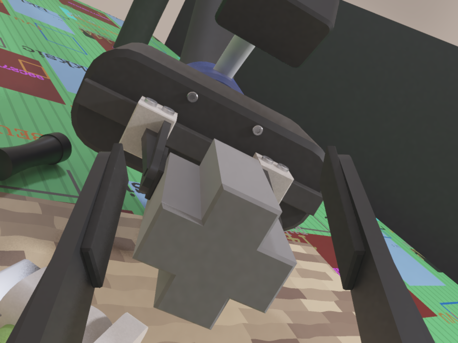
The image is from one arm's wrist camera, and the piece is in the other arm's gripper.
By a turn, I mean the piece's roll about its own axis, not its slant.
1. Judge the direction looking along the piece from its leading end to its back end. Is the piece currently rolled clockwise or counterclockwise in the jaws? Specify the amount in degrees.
0°
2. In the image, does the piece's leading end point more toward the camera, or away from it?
toward
